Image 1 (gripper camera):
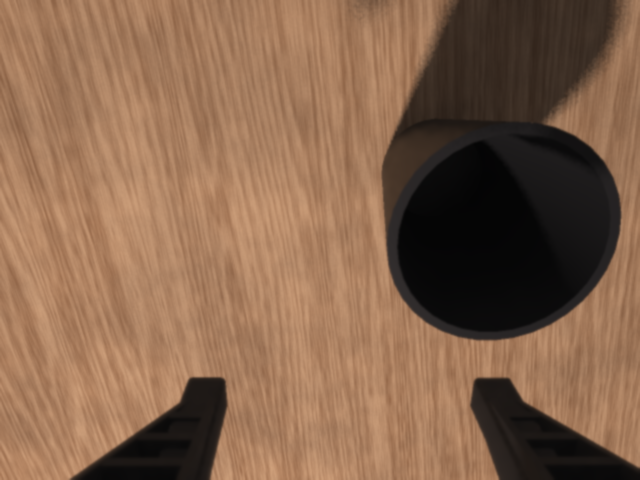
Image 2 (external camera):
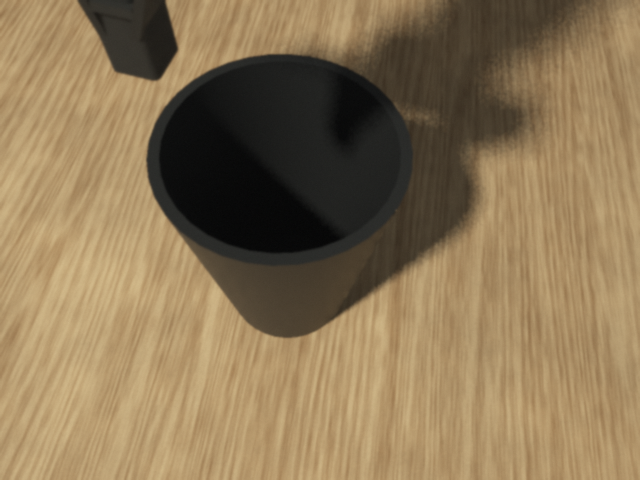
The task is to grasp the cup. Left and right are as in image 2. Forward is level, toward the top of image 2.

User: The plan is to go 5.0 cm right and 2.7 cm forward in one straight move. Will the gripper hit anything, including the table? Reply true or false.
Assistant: false
